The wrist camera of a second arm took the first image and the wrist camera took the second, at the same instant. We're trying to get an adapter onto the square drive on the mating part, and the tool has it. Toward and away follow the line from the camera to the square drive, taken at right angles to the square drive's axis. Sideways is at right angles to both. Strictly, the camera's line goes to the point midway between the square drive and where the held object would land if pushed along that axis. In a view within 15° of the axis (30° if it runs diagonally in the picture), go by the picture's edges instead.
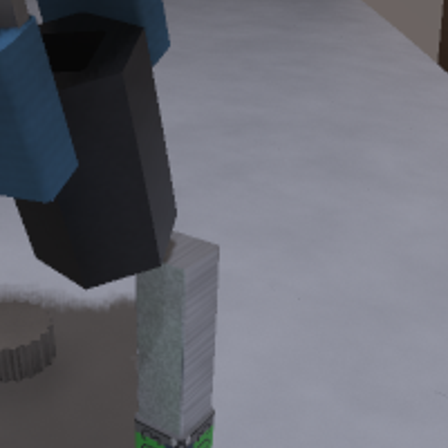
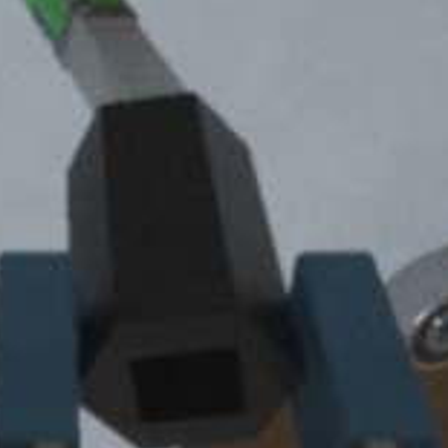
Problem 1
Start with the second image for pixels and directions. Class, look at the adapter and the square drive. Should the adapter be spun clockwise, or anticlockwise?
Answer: clockwise
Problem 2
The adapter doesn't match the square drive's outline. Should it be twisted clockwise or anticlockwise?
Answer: clockwise
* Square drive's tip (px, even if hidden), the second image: [189, 179]
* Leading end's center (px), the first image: [107, 236]
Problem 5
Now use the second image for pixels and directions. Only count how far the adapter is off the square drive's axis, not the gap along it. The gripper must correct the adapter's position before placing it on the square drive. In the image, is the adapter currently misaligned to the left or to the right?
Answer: To the left
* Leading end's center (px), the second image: [156, 157]
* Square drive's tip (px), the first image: [177, 248]
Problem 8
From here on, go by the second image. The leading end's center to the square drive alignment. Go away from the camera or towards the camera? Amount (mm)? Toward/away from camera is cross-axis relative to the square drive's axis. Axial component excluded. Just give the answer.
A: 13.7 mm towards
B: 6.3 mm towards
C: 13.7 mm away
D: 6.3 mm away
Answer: C
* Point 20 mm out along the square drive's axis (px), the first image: [176, 154]
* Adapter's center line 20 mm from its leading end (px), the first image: [85, 154]
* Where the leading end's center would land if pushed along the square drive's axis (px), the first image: [108, 256]
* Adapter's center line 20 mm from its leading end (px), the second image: [170, 254]
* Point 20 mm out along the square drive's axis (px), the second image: [246, 265]
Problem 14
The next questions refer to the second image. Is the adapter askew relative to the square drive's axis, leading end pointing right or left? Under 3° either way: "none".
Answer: Right
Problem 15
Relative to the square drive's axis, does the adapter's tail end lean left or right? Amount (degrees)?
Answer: 16° left
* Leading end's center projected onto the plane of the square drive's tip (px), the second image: [145, 139]
